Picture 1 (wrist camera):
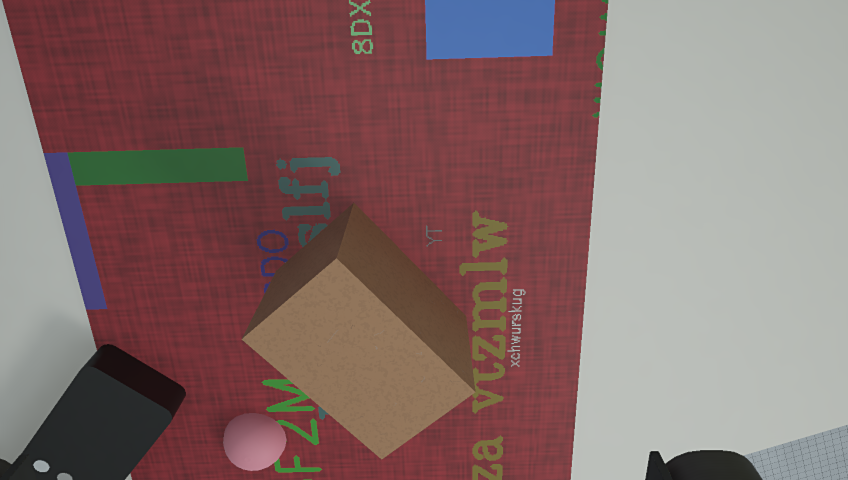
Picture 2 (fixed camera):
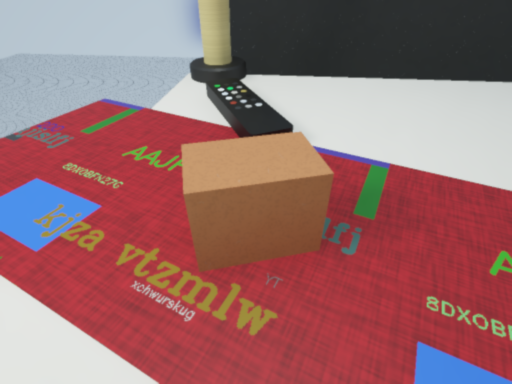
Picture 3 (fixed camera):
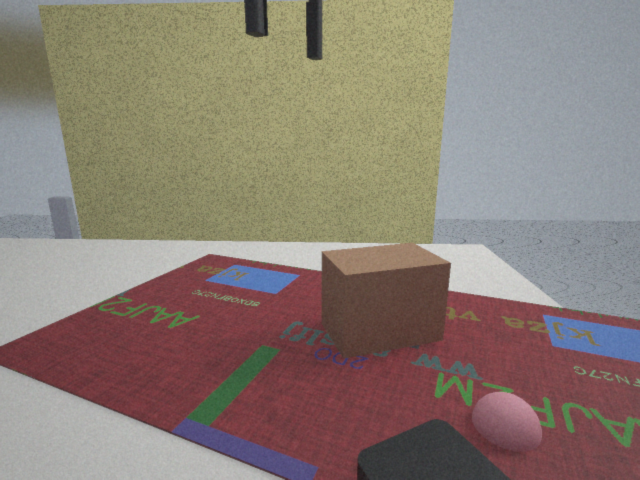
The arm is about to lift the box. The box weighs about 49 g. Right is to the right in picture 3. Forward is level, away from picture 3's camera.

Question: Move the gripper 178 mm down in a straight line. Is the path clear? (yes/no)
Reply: yes
